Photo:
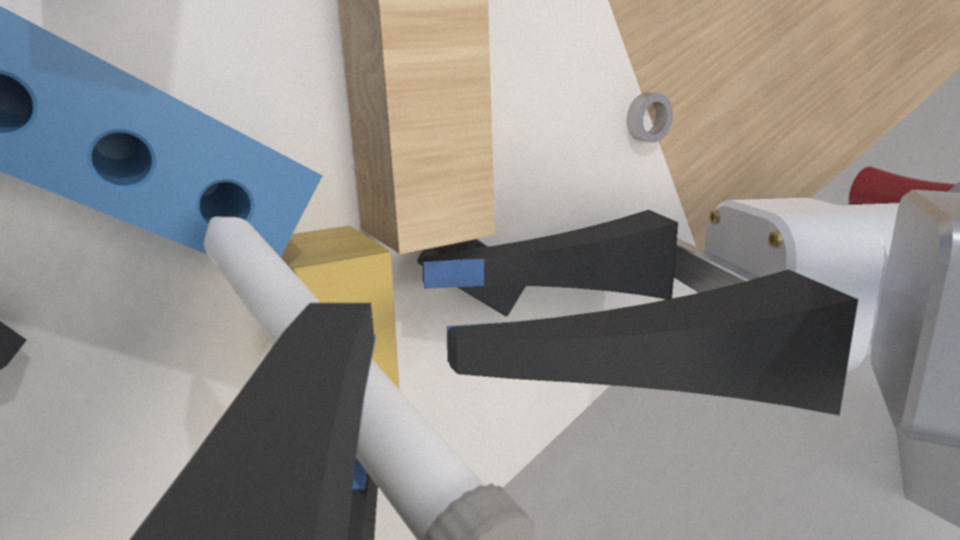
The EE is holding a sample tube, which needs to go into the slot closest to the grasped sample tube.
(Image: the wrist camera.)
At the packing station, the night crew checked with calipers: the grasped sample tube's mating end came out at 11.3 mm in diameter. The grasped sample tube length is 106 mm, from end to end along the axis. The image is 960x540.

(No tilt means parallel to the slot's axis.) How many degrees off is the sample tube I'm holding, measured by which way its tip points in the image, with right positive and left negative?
-8°

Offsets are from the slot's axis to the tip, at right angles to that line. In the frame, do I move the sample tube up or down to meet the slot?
up

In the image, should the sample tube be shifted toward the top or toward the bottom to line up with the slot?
Toward the top

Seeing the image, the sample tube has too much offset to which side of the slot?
The left

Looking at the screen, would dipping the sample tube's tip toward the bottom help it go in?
Yes
